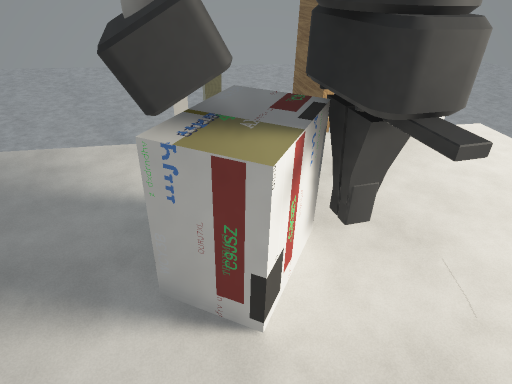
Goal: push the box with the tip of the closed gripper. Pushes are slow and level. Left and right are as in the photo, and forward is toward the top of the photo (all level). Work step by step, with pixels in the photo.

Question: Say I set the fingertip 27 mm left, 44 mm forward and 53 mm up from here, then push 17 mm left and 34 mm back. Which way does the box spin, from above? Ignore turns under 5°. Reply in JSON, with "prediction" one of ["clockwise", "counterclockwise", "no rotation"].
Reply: Center of mass: [246, 194]
Path: [301, 98] to [276, 117]
The line of the push goes through the center of mass.
That leaves almost no lever to turn it.
Answer: {"prediction": "no rotation"}
